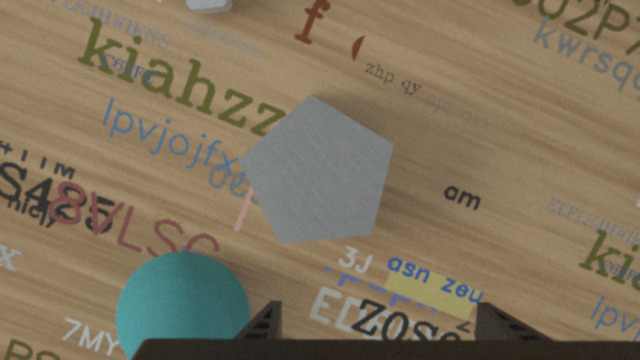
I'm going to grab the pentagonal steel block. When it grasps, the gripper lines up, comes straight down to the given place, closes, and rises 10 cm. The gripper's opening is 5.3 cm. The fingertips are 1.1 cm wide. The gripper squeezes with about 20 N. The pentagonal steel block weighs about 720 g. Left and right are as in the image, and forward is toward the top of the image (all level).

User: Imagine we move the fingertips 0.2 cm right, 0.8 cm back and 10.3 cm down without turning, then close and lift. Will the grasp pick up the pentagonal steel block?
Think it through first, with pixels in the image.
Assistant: Open fingertips: [297, 235] and [407, 236]
Their height above the table: 2.0 cm
Way in: a finger hits the pentagonal steel block at [291, 229].
Answer: No

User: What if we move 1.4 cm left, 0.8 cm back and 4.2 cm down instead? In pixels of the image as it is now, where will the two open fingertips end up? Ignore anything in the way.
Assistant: [249, 286] and [396, 287]

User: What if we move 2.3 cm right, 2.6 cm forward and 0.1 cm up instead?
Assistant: [370, 224] and [571, 227]
